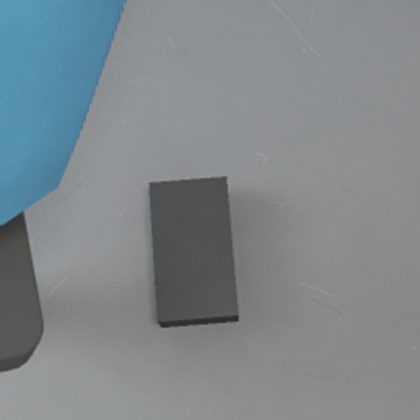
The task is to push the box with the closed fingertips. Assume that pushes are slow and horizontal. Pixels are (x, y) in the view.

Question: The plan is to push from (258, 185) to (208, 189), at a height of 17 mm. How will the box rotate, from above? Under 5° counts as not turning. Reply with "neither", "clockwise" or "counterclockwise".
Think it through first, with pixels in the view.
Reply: In the view, it goes mostly left.
The center of mass is at (193, 252).
The push's line passes above the center of mass.
Pushing left, above the center of mass, turns it counterclockwise.
Answer: counterclockwise
